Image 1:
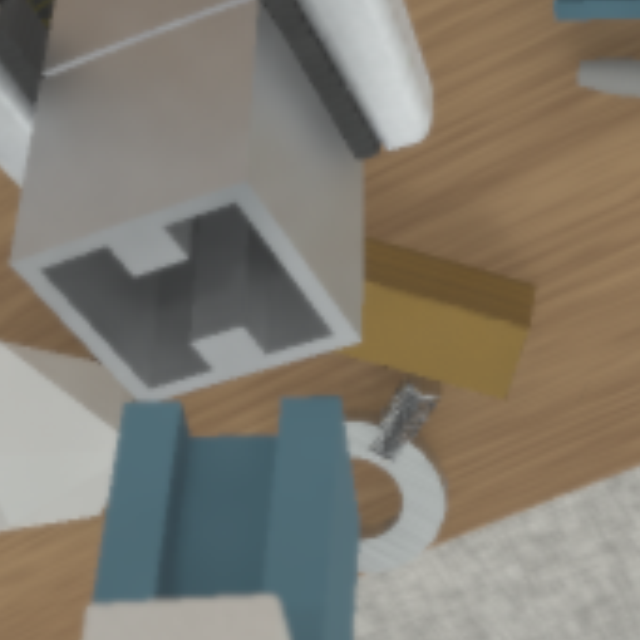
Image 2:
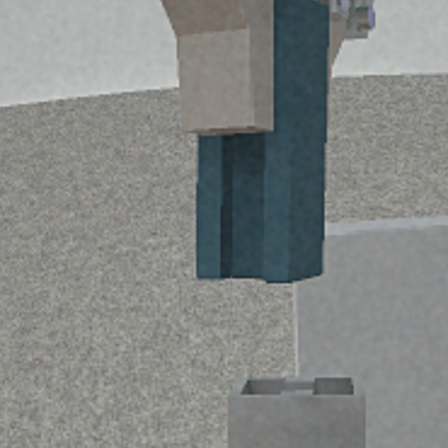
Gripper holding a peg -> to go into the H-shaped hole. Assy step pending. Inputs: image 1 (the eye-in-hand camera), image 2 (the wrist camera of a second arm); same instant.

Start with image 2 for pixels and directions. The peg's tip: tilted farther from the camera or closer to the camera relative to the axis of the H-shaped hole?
Farther
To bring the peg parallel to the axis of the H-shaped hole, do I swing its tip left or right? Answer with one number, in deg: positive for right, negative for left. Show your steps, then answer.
Tip at (261, 277)
20 mm back along its center line: (263, 146)
If it were straight, that would be at (260, 146)
The difference has a component of 2.9 px right
At about 6.64 px/mm, that's 2.9 / 6.64 = 0.4 mm
Its tail end leans asin(0.4 / 20) = 1° that way, so its tip points left
Answer: +1
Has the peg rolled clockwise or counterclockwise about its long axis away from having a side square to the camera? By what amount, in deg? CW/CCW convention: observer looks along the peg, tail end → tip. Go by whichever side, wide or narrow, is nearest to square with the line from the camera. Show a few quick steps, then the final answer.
Across its tip, its midline runs from (217, 275) to (306, 279)
Square to the camera, that would run from (212, 276) to (309, 277)
So it's rolled about 23° clockwise
Answer: 23° clockwise
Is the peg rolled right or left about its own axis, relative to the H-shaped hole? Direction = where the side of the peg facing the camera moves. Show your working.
Across its tip, its midline runs from (217, 275) to (306, 279)
Matched to the H-shaped hole, that would run from (213, 276) to (309, 278)
So it's rolled about 19° left
Answer: Left
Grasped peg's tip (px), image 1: (247, 461)
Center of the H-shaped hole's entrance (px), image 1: (189, 301)
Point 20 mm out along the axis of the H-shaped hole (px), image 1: (173, 516)
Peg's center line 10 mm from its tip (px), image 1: (234, 578)
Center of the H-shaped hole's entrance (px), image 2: (298, 386)
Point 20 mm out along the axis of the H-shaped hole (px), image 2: (297, 256)
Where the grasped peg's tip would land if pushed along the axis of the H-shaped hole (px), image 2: (262, 386)
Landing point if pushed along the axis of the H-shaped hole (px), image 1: (255, 282)
